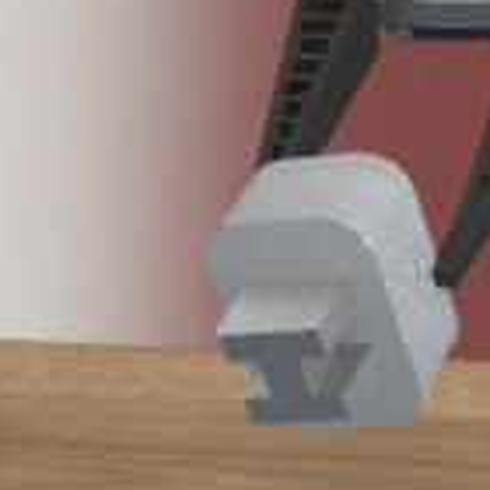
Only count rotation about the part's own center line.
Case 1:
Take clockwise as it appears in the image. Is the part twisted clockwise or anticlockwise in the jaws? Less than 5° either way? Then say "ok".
anticlockwise

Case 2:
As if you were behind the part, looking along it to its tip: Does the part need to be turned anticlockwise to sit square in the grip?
yes

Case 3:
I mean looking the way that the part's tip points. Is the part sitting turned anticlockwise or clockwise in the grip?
clockwise
